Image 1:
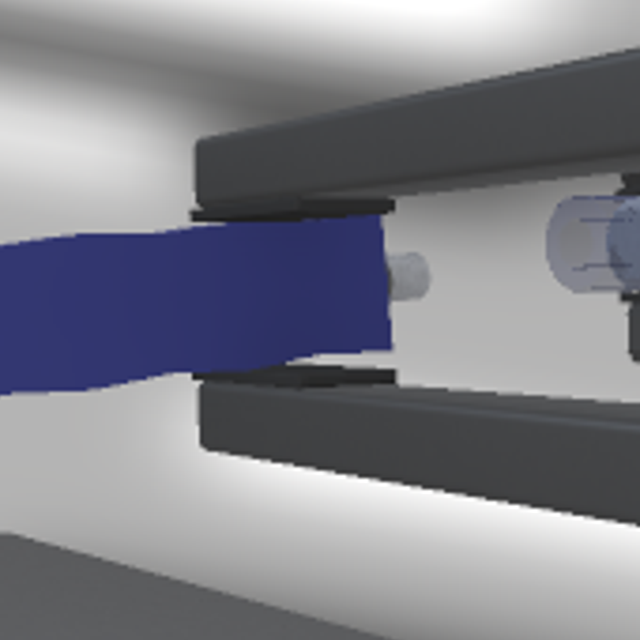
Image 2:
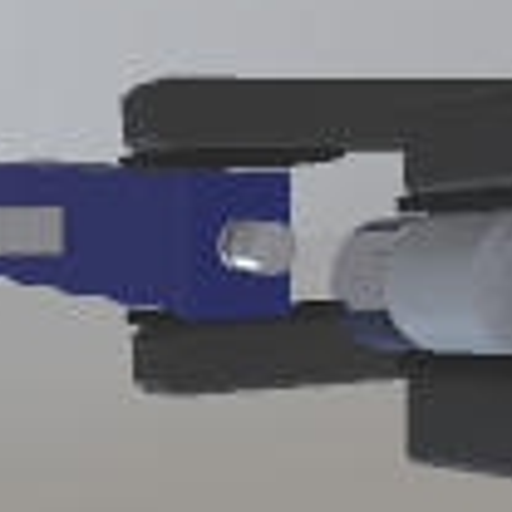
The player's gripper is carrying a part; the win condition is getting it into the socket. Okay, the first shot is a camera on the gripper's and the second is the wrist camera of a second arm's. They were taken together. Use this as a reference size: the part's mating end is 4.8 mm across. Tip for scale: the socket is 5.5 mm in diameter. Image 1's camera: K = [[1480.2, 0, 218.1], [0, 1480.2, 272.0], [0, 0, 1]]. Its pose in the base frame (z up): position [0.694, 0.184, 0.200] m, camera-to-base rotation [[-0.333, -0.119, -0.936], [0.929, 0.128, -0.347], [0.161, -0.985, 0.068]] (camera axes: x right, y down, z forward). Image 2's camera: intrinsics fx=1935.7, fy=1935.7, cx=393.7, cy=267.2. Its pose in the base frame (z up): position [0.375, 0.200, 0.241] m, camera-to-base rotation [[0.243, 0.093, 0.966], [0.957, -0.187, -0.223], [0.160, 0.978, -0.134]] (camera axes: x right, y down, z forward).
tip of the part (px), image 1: [417, 275]
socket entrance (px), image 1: [575, 243]
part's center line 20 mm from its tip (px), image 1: [247, 293]
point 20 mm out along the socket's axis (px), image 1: [428, 243]
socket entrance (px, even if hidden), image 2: [387, 283]
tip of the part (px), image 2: [274, 248]
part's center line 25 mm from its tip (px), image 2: [166, 235]
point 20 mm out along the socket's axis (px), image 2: [284, 284]
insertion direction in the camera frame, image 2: [0.47, -0.01, -0.88]
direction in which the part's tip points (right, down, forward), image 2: [0.50, 0.06, -0.86]
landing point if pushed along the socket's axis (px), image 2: [383, 242]
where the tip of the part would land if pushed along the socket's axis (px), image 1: [574, 273]
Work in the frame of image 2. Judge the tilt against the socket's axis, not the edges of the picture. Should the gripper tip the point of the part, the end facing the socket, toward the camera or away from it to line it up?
Toward the camera
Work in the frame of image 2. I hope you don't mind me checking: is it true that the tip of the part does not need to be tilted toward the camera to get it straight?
No
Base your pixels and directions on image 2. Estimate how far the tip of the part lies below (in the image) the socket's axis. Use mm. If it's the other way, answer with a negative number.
-3.4
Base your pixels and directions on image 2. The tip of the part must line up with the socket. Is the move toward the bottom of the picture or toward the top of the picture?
down
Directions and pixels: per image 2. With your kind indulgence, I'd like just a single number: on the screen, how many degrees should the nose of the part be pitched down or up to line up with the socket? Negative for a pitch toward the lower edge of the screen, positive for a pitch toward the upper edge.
+4°
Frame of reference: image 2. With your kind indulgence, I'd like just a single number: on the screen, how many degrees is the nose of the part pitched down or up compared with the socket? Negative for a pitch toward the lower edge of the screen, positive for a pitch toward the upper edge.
-4°
